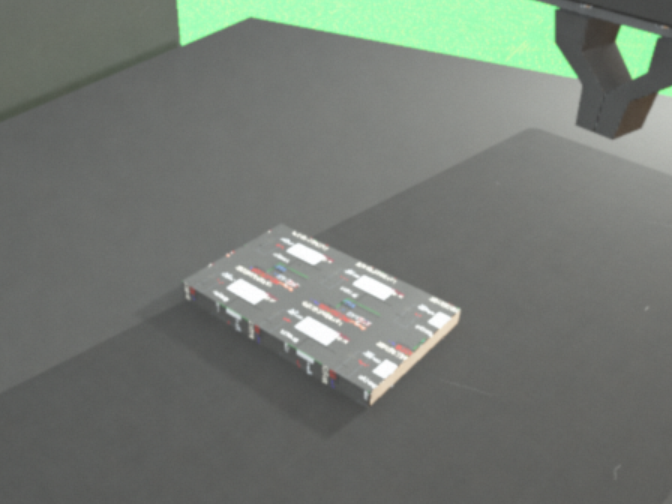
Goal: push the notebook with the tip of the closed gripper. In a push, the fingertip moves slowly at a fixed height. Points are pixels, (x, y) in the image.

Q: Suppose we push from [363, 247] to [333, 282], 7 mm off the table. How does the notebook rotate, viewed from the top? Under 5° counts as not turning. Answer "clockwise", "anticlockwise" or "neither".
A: neither
